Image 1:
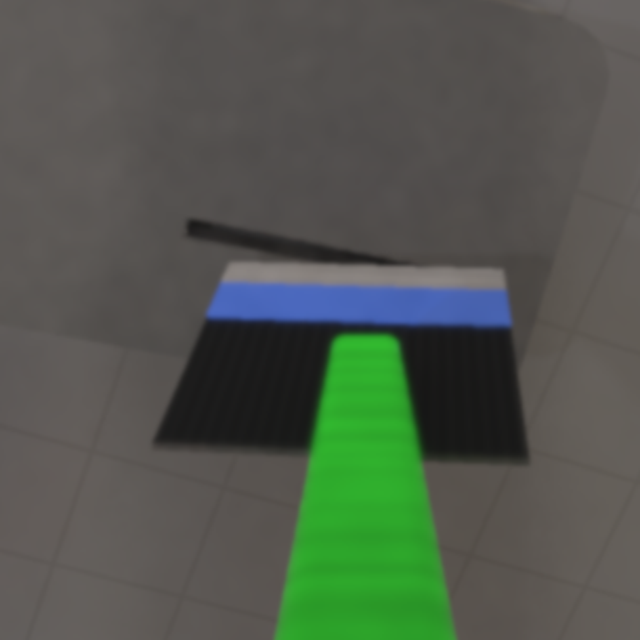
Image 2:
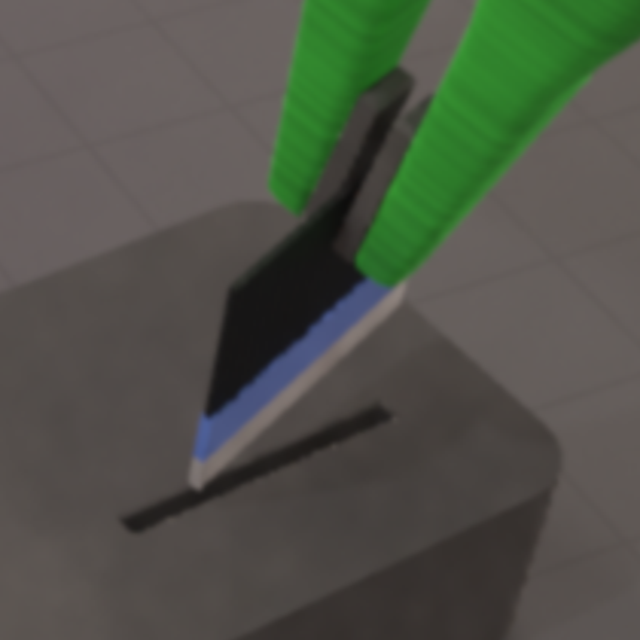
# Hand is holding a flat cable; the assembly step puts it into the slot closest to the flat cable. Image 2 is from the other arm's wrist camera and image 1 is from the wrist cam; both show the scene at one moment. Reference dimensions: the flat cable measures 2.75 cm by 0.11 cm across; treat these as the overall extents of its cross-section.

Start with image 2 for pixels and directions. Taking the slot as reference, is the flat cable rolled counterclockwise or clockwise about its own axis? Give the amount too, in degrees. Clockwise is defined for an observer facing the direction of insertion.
14.4° counterclockwise
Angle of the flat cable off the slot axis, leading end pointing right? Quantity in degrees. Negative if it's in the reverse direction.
-1.5
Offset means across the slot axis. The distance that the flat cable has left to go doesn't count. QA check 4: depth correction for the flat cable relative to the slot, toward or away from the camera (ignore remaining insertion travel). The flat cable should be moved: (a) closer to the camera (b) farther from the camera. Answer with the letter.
a
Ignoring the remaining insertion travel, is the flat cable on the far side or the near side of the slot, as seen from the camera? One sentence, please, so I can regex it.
It is on the far side.
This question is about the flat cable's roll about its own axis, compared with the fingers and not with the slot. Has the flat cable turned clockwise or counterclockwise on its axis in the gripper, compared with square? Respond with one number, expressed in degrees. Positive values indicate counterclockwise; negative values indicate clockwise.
1.1
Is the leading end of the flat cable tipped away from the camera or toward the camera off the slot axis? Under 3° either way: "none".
Away
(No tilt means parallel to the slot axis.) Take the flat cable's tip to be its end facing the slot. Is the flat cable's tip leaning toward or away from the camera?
It's leaning away from the camera.
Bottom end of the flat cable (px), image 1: (365, 270)
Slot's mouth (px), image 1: (319, 255)
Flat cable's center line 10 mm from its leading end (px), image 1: (357, 325)
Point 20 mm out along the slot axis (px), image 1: (326, 342)
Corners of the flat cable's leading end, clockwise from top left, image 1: (231, 262), (501, 269), (501, 278), (231, 271)
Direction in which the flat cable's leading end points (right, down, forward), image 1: [0.07, -0.36, 0.93]
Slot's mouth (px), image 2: (260, 465)
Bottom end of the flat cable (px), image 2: (296, 391)
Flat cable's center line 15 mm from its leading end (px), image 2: (323, 284)
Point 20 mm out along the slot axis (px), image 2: (292, 293)
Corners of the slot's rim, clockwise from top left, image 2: (119, 517), (380, 402), (395, 415), (133, 532)
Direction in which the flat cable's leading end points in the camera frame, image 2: [0.02, 0.58, 0.82]
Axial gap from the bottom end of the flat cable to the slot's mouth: 5.7 mm
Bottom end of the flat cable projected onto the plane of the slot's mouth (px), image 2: (287, 437)
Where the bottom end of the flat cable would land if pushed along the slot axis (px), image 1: (361, 249)
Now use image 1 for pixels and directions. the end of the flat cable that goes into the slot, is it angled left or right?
right
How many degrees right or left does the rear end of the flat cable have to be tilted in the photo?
9.2° right.
